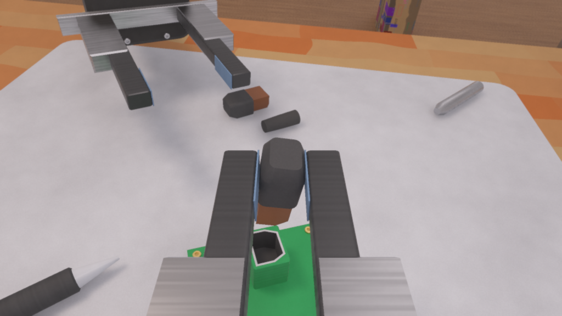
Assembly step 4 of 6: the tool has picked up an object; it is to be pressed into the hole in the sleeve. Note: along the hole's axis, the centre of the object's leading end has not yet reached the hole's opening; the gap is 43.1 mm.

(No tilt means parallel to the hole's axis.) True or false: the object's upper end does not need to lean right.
true

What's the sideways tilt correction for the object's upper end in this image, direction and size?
Left, 6°

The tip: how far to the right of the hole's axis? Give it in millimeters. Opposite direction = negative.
2.2

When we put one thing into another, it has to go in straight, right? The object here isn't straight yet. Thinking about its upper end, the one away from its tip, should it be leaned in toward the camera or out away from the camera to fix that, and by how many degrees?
Out away from the camera, 7 degrees.

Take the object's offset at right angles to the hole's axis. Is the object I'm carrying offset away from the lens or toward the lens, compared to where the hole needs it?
It's offset toward the lens.

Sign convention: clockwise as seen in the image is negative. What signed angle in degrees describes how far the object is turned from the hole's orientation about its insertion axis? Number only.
-17

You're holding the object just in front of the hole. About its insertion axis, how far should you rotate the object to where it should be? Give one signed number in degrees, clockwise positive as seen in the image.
-17°

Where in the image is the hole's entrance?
(266, 245)

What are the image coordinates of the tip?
(272, 207)

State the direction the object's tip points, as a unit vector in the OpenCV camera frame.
[-0.15, 0.65, 0.74]

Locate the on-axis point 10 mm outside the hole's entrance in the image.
(266, 235)

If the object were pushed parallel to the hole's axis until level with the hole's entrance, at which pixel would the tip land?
(269, 258)

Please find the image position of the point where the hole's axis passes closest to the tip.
(268, 194)
